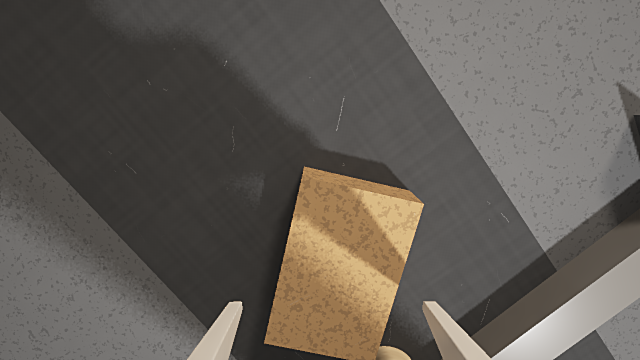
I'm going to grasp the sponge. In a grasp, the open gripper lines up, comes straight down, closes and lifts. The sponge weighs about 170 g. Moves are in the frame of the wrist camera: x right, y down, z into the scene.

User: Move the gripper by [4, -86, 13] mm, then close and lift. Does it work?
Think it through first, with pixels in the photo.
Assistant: Open fingertips: [254, 152] and [422, 153]
Their height above the table: 7 mm
Way in: clear.
Between the pads: nothing. They close 6 mm to the side of it.
Answer: No
